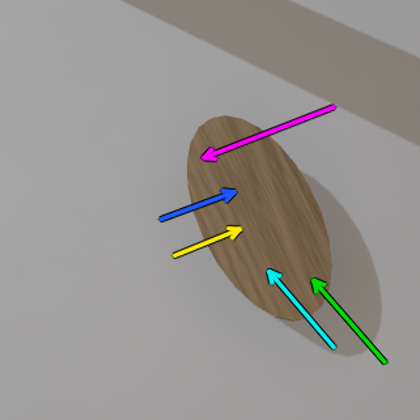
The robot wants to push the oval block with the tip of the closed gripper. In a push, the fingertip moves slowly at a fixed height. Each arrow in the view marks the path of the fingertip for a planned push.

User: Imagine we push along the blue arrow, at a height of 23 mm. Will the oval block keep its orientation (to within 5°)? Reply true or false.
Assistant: false
